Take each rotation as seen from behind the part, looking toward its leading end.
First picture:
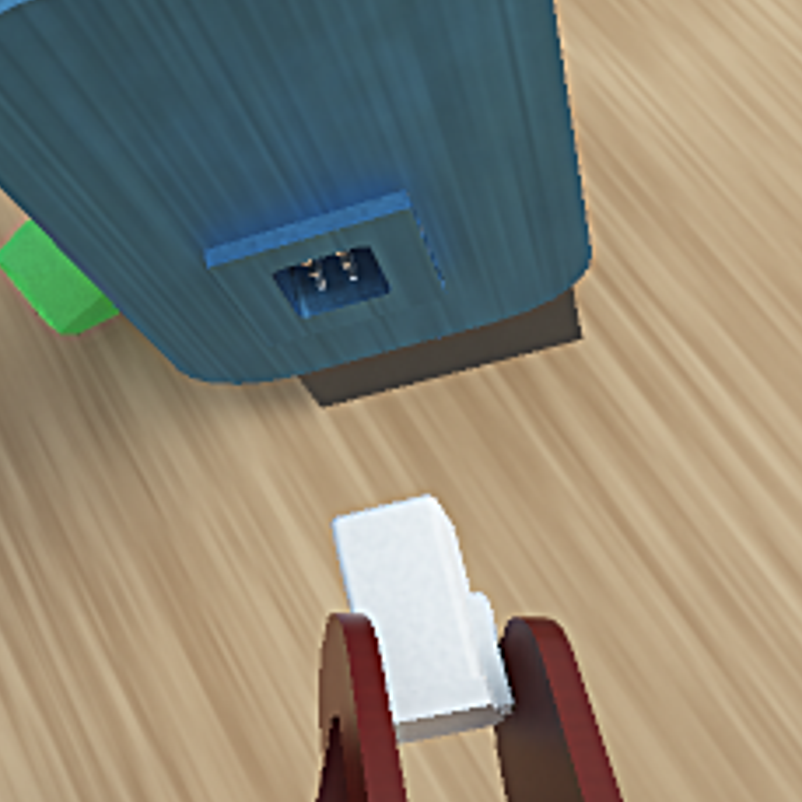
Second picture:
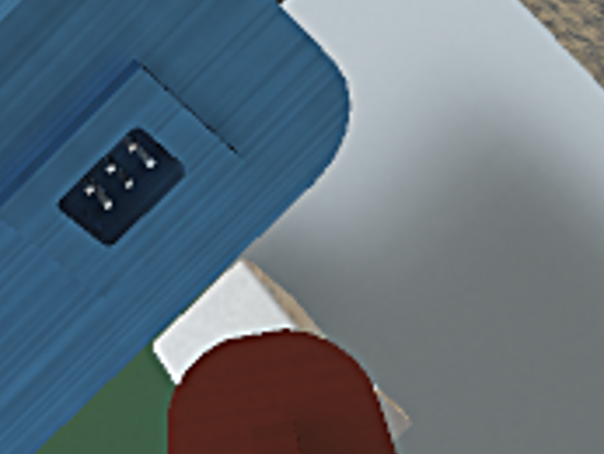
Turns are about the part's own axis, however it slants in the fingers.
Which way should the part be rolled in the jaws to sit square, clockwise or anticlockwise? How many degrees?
22.0° clockwise
